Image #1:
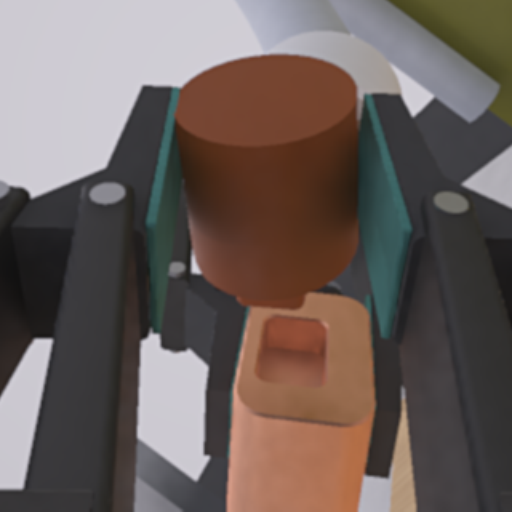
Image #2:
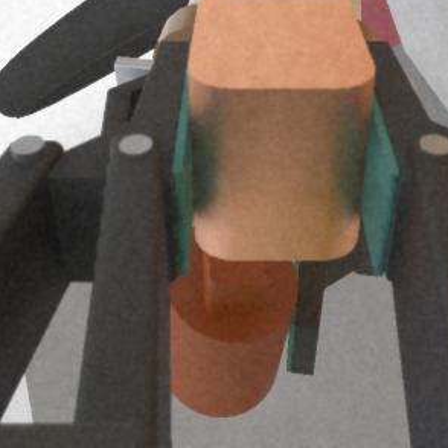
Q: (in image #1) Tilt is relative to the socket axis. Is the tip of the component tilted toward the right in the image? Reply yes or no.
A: yes

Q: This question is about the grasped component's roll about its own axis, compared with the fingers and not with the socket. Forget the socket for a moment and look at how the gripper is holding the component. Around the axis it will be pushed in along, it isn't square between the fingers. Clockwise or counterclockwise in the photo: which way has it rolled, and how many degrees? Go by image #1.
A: clockwise, 12 degrees

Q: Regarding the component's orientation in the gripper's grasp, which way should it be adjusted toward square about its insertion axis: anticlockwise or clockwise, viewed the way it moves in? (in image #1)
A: Anticlockwise

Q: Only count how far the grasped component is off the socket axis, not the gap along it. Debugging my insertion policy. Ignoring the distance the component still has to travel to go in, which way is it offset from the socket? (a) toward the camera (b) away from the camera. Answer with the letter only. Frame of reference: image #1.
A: a

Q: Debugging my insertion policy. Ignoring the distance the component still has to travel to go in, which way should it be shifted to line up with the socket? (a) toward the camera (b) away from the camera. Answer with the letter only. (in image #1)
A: b

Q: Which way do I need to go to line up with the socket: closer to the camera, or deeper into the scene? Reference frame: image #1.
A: Deeper into the scene.

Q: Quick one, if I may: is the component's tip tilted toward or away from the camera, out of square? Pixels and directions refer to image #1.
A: Away

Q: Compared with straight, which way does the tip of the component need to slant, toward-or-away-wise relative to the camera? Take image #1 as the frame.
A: Toward the camera

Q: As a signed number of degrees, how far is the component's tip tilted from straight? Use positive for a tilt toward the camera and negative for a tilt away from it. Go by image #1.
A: -7°

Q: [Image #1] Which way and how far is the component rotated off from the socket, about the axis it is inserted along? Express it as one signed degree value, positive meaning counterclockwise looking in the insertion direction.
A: -5°

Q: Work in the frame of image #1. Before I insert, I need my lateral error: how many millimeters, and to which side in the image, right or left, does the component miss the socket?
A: 4.6 mm, left
